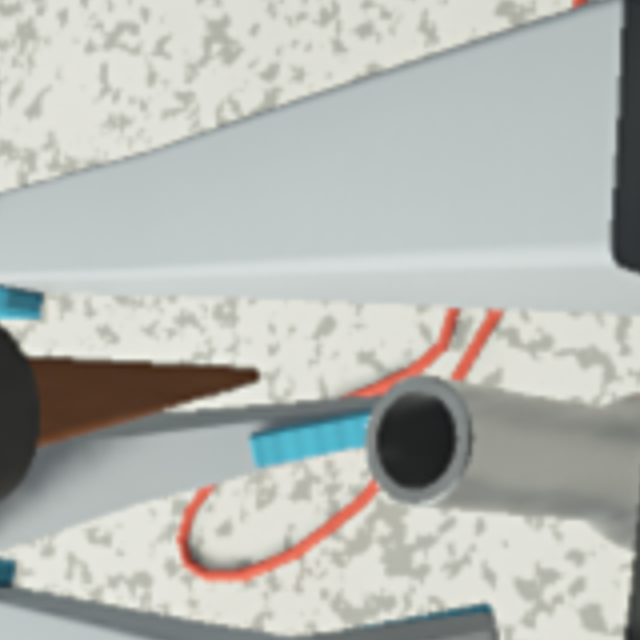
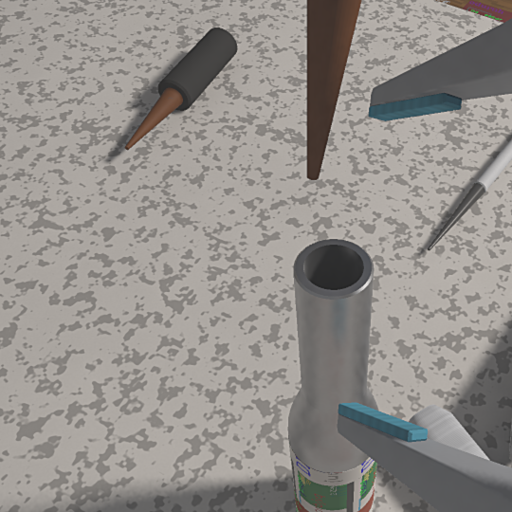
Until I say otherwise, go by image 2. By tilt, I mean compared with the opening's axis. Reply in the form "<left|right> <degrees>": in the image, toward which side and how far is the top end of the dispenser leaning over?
right 7
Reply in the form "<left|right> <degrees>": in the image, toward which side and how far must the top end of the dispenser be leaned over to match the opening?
left 7
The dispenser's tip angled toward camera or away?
toward
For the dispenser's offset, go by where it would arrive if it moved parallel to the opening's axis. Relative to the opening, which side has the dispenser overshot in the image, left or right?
Left
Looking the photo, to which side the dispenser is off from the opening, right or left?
Left
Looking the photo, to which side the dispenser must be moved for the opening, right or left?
Right
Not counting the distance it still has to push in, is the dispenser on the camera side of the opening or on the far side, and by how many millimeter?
On the camera side, 4.2 mm.
